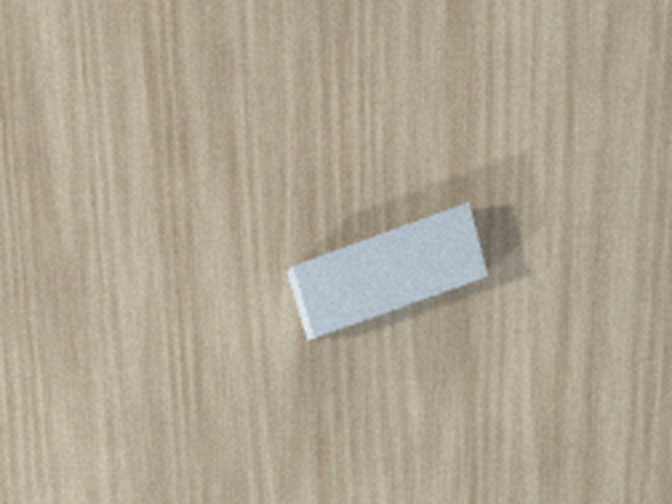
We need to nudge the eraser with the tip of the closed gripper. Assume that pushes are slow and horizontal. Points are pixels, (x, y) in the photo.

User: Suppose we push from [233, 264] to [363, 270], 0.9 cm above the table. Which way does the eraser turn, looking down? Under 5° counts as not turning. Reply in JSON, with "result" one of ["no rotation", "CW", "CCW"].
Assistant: {"result": "no rotation"}
